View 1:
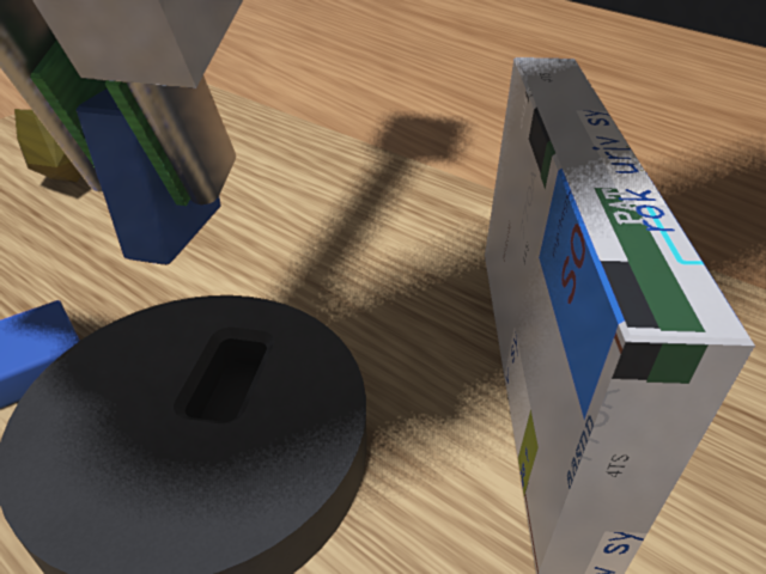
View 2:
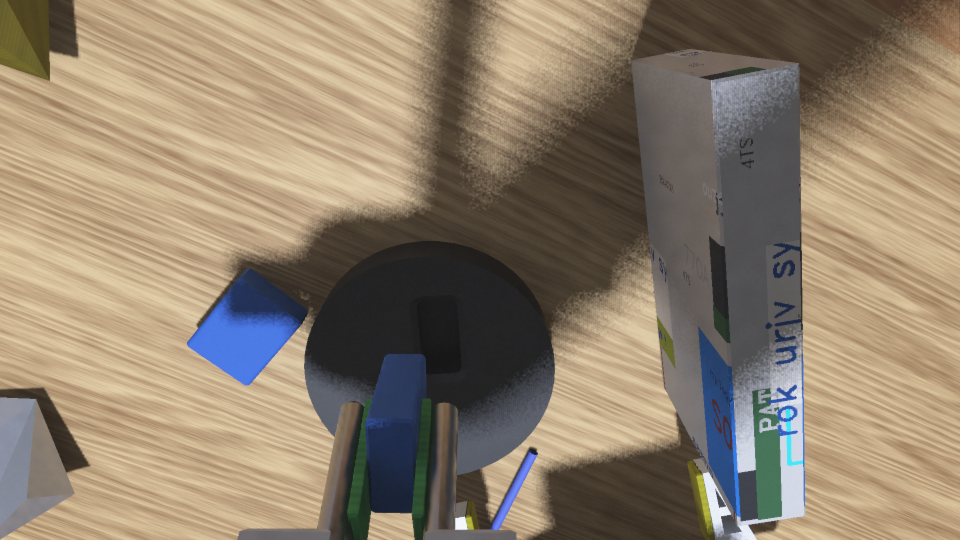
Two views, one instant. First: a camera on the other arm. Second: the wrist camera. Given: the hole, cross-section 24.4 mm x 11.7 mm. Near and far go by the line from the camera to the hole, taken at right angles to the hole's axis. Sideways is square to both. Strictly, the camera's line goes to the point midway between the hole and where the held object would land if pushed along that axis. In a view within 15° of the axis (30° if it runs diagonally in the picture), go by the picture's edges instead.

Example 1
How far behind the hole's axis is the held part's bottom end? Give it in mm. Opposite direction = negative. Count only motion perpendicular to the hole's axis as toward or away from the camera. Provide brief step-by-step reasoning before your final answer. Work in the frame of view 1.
View 1: leading end at x=175, y=231, hole at x=226, y=371
View 2: leading end at x=406, y=394, hole at x=439, y=340
Let g be the gap along the axis, d the offset away from view 1's camera, and s the offset to the right in view 1
s ≈ -3.4 mm
In view 1 it looks 28.8 mm out along the axis: 0.7 g + 0.72 d + 0.01 s = 28.8
In view 2 it looks 13.6 mm out along the axis: 0.45 g - 0.68 d - 0.57 s = 13.6
Solving: g = 35.0 mm, d = 6.0 mm
Answer: 6.0

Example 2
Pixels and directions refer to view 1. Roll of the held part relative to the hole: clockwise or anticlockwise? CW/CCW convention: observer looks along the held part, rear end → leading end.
clockwise

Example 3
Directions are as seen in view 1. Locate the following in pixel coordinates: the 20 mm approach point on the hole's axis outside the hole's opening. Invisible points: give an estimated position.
x=211, y=304

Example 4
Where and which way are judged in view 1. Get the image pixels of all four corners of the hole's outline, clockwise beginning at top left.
x=222, y=331, x=268, y=337, x=232, y=417, x=179, y=410

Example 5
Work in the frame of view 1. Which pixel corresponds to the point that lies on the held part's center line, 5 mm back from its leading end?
x=170, y=209

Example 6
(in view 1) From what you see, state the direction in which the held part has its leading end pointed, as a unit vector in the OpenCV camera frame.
[0.00, 0.79, 0.62]

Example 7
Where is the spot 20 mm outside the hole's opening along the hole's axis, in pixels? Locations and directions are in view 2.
x=436, y=375

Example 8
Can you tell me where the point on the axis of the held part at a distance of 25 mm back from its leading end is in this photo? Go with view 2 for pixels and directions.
x=393, y=457

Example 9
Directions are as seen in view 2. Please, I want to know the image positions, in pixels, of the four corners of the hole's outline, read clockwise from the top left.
x=415, y=303, x=456, y=300, x=462, y=375, x=422, y=378

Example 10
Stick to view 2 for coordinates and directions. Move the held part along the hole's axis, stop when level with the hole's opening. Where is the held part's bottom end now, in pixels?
x=417, y=330

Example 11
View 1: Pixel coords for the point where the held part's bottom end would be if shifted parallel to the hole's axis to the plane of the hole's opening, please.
x=207, y=356

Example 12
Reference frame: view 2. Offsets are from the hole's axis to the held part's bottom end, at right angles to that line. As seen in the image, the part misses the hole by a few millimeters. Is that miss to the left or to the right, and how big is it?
To the left, 6.7 mm

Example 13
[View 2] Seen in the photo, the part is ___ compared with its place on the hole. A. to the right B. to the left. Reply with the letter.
B
